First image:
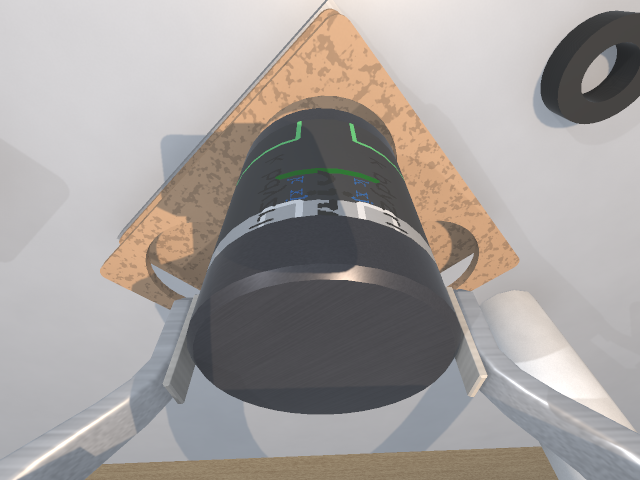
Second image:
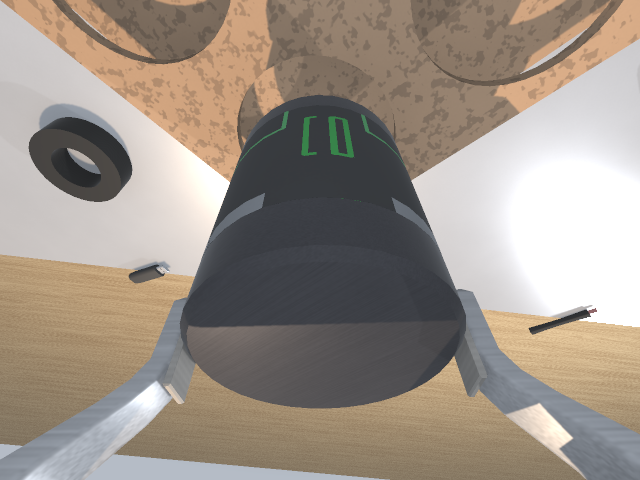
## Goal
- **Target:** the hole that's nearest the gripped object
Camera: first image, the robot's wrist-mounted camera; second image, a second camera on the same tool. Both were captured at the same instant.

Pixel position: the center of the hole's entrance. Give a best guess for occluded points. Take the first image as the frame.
[324, 173]
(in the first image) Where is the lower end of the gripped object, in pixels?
[320, 183]
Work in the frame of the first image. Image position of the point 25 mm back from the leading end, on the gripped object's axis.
[321, 219]
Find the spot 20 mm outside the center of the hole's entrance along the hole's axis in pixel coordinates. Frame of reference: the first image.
[328, 194]
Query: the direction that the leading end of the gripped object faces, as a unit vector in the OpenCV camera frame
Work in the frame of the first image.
[-0.01, -0.66, 0.75]
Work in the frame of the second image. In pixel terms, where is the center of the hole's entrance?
[315, 142]
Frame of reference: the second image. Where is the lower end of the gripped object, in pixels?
[320, 174]
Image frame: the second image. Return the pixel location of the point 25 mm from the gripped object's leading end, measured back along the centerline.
[320, 209]
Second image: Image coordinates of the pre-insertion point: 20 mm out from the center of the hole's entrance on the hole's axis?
[312, 166]
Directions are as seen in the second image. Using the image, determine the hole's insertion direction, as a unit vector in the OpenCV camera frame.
[0.06, -0.70, 0.71]
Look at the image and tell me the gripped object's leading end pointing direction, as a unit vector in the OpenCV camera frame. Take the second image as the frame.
[-0.01, -0.66, 0.75]
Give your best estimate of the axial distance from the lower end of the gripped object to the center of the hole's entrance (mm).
18.6 mm
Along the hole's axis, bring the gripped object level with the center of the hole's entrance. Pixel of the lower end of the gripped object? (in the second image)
[322, 151]
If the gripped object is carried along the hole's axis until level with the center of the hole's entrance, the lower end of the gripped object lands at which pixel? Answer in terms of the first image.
[317, 164]
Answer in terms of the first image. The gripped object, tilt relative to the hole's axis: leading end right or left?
Right
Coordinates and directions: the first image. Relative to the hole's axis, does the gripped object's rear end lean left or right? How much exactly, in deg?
Left, 4°
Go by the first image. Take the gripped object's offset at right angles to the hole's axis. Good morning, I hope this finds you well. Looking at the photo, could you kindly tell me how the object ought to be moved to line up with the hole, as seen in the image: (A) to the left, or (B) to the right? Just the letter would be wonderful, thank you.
B
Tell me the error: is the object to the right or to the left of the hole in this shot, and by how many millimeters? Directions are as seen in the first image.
To the left, 2.4 millimeters
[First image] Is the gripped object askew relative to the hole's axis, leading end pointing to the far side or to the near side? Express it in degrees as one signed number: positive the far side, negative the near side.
-2
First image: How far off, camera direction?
5.0 mm too close to the camera.
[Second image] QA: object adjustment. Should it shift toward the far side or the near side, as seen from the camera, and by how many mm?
Near side, 4.2 mm
